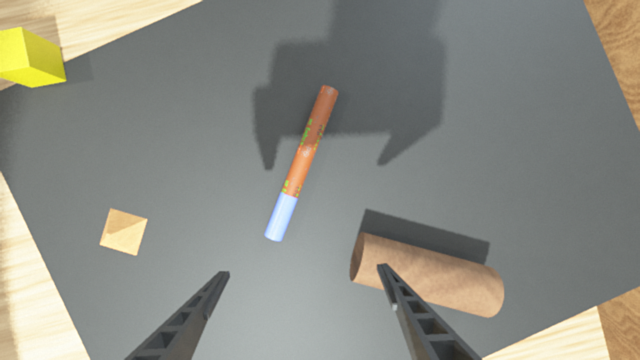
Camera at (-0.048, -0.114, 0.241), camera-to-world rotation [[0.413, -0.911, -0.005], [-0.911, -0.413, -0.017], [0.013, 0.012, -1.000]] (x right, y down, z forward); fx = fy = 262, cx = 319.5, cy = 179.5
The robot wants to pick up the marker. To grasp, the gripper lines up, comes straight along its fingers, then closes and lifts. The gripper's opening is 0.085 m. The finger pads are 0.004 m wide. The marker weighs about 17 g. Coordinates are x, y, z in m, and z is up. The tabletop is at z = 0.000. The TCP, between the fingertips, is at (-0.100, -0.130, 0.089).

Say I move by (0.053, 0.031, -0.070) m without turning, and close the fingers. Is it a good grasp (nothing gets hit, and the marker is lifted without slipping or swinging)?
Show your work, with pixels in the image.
Open fingertips: (249, 171) and (350, 166)
Their height above the table: 0.020 m
Way in: clear.
Between the pads: nothing. They close 0.003 m short of it.
Answer: No.
